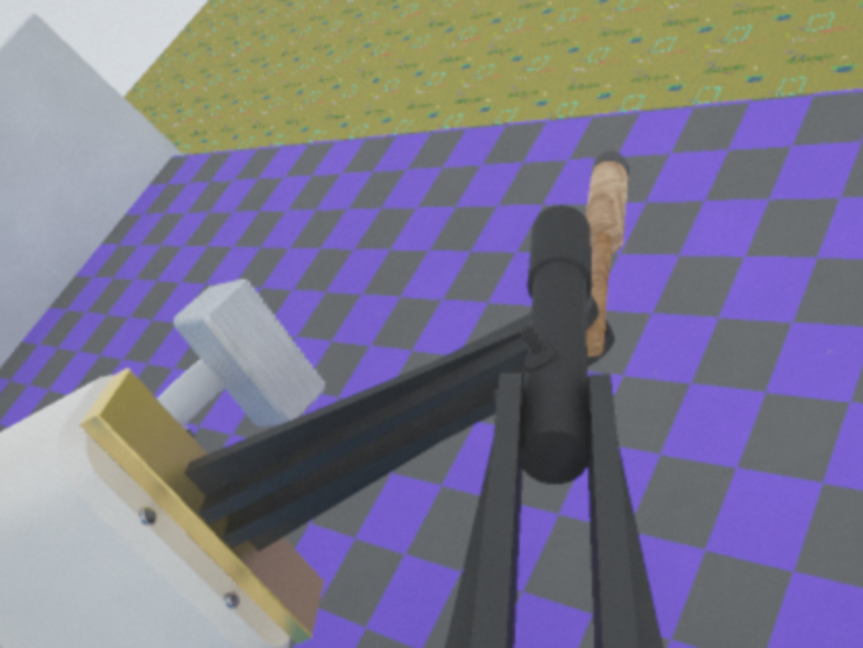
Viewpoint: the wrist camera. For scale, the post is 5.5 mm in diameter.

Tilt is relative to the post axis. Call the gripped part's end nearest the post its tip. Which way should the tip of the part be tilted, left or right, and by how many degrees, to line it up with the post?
Right, 4 degrees

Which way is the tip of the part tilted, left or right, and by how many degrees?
Left, 4 degrees

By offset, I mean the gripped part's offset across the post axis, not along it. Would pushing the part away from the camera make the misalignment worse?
No
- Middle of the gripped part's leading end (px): (561, 231)
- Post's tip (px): (592, 350)
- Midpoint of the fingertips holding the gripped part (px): (555, 396)
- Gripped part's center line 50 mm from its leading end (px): (557, 355)
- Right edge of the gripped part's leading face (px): (590, 235)
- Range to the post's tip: 22.9 cm
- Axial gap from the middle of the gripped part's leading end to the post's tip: 2 mm
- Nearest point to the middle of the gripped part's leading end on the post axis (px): (591, 354)
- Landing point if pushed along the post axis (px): (562, 227)
